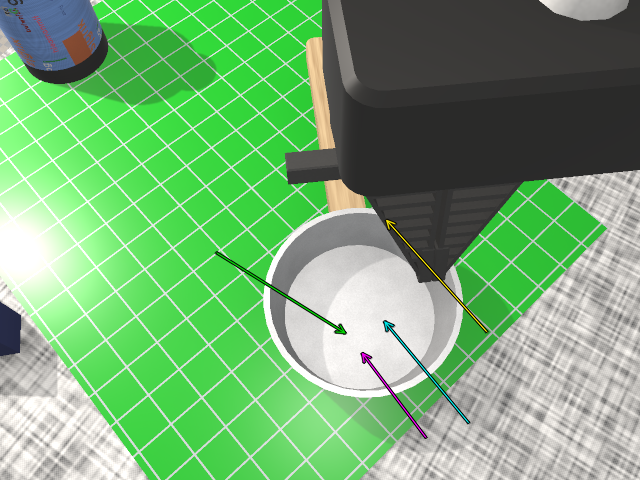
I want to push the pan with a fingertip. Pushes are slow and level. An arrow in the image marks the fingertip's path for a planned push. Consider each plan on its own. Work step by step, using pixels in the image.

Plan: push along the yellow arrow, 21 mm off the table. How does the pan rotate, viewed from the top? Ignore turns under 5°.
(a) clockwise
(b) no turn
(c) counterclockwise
Center of mass: (356, 284)
Path: (486, 331) to (386, 220)
Looking along the push, its line passes 40 mm right of the center of mass.
Pushing on the right turns it counterclockwise.
Answer: c

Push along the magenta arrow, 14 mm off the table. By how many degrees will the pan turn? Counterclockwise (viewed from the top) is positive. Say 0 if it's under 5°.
Center of mass: (356, 284)
Path: (425, 437) to (362, 353)
Looking along the push, its line passes 23 mm left of the center of mass.
Pushing on the left turns it clockwise.
Answer: -18
